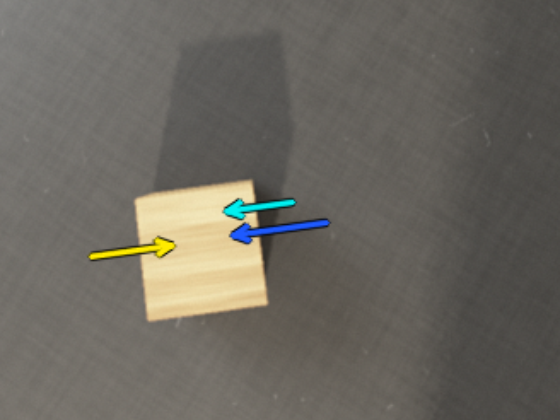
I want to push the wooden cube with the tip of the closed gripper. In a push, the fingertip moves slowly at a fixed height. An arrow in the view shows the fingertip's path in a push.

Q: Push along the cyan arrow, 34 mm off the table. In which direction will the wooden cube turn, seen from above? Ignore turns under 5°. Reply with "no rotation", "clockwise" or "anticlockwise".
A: anticlockwise

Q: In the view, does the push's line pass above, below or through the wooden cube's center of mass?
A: Above it

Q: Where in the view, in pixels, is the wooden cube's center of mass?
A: (204, 244)

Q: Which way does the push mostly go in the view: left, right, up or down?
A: left

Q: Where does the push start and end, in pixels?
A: From (292, 202) to (227, 211)
